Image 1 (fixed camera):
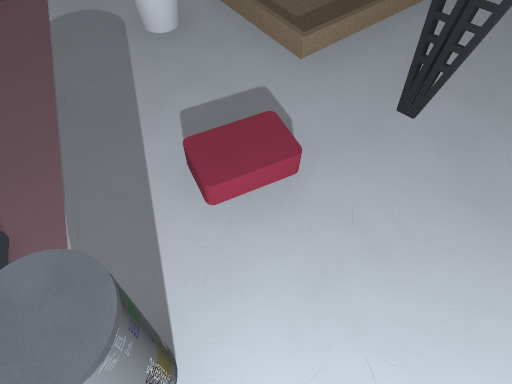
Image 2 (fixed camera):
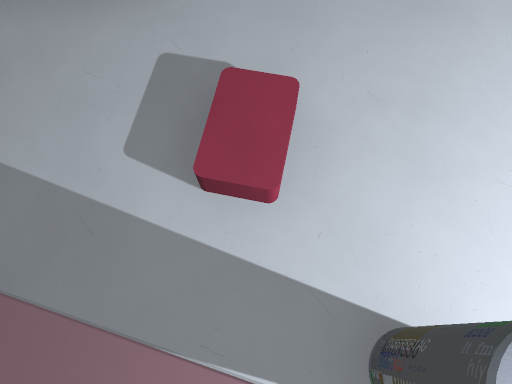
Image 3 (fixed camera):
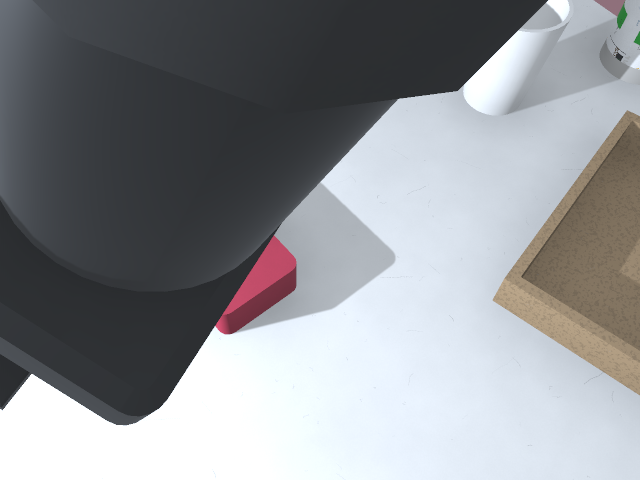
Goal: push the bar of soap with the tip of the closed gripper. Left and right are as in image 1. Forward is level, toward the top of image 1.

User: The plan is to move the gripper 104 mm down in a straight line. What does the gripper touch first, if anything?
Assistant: Nothing
